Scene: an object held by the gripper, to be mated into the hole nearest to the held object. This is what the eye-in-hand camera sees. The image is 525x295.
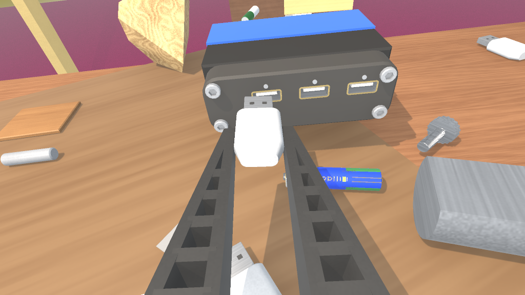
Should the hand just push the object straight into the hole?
No. Twist the object 4 degrees counterclockwise, as seen from its tail end. Move the object 3.9 mm right and 1.4 mm away from the camera. Then guide it straight in.
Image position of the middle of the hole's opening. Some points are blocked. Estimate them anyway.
(266, 96)
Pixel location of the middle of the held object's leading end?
(258, 100)
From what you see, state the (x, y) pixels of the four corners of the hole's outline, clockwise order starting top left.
(252, 93), (280, 90), (280, 99), (253, 102)
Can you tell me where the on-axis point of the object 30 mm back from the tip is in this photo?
(259, 144)
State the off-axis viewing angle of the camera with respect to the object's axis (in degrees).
32 degrees
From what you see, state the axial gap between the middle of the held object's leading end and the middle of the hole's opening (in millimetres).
5.2 mm
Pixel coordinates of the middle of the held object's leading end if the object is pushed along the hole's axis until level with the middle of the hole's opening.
(258, 94)
